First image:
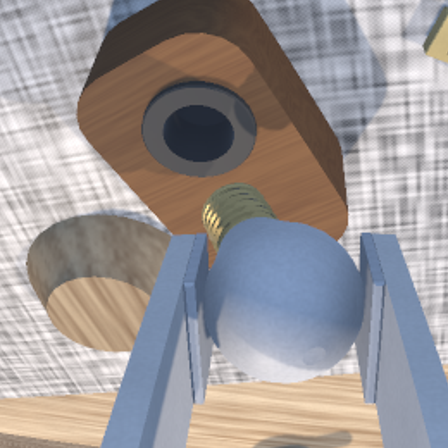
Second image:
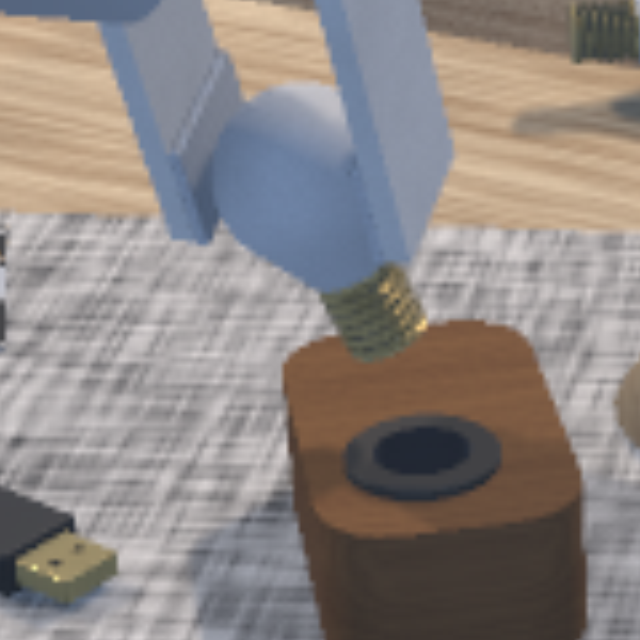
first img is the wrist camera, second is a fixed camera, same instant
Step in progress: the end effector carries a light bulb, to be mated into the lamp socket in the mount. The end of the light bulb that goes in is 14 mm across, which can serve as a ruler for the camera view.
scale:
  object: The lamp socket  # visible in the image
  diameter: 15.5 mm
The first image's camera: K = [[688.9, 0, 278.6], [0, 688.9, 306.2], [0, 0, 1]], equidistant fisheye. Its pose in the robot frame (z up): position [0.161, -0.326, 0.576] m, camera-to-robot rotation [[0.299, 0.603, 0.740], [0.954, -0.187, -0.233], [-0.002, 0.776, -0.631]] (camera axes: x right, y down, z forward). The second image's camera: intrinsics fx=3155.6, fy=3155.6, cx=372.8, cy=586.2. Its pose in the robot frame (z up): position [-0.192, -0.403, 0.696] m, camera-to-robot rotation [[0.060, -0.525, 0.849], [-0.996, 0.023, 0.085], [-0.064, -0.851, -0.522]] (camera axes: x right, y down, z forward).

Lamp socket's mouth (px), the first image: (198, 134)
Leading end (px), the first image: (232, 209)
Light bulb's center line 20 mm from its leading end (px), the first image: (263, 265)
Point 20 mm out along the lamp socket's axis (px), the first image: (189, 195)
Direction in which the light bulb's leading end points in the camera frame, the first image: [-0.34, -0.63, 0.70]
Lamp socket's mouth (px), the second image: (421, 450)
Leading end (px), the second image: (390, 337)
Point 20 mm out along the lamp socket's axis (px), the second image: (414, 337)
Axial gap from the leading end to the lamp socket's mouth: 15 mm
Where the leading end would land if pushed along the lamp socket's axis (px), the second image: (395, 418)
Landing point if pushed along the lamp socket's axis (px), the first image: (235, 165)
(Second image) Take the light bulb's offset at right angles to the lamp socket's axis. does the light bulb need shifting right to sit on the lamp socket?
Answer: yes
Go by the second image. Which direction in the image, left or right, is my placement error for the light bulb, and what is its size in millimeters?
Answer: Left, 4 mm
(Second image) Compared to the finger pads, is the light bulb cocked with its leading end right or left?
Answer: Right
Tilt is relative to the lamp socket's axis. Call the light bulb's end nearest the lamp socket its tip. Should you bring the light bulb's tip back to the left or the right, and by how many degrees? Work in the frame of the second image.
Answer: The left, 22°
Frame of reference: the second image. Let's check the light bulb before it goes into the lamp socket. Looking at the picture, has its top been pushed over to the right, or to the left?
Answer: Left
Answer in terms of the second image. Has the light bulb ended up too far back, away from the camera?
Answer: Yes
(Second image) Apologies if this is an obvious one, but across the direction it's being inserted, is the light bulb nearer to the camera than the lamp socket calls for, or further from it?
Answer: further
